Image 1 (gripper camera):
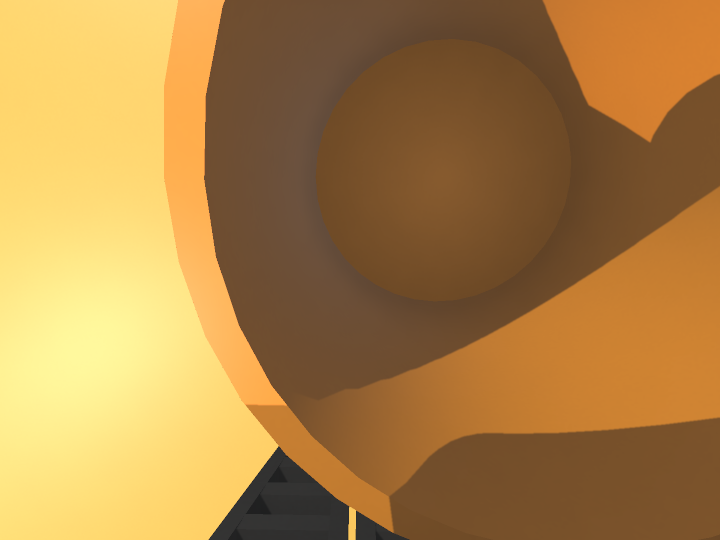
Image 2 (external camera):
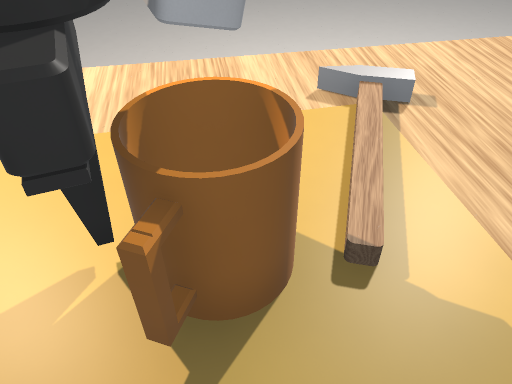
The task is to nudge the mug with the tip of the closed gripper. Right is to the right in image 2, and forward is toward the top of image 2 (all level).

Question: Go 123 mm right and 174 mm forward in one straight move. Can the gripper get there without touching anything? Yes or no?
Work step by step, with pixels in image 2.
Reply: Path of the gripper's tip: (105, 238) to (294, 95)
Height above the table: 15 mm to 15 mm
After 10 mm, a finger hits the mug at (111, 127).
Answer: No
